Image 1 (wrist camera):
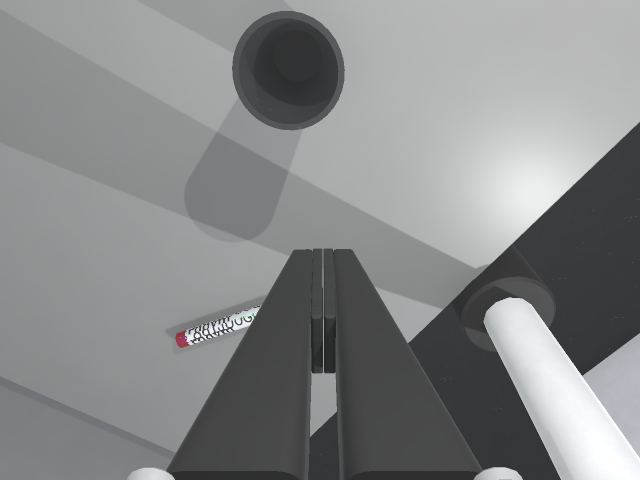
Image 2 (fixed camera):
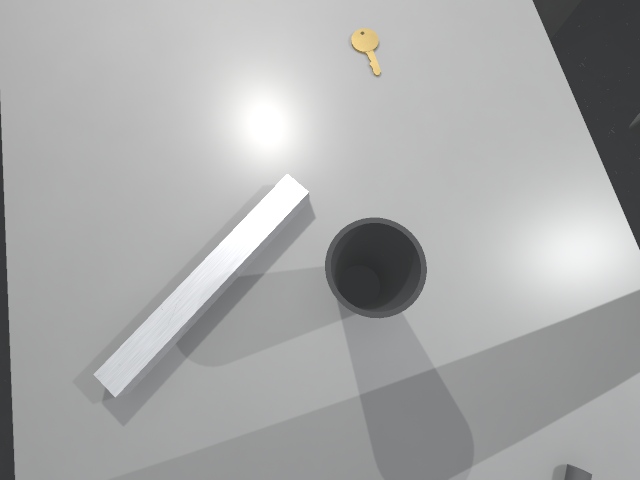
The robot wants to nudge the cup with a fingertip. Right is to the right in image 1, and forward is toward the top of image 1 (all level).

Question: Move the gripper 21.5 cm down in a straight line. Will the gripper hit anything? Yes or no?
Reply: Yes
